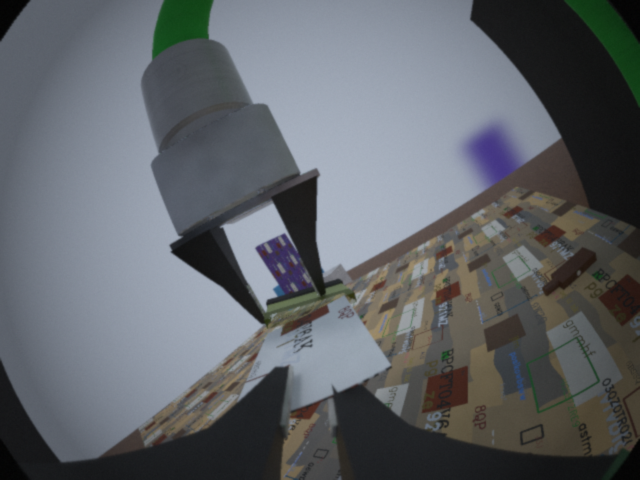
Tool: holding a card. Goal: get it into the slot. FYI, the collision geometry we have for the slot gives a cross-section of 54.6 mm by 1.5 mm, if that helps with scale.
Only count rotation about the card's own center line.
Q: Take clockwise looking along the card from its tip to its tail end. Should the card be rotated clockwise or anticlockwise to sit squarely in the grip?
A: Anticlockwise
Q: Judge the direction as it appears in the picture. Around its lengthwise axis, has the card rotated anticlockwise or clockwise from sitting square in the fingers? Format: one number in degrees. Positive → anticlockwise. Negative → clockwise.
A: 27.0
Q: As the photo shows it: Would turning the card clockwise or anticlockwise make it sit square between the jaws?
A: Clockwise
